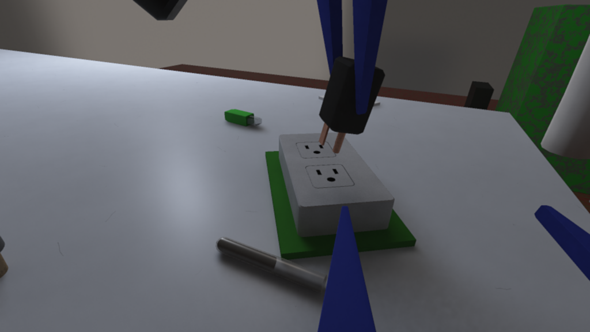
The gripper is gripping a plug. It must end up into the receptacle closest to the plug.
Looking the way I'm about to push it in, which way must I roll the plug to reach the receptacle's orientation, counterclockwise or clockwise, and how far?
Clockwise, 8°.
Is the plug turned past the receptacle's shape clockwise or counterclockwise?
counterclockwise
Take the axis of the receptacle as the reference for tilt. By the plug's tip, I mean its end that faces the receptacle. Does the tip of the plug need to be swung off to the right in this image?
Yes.
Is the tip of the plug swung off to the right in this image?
No.
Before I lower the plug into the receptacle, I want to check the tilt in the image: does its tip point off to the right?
No
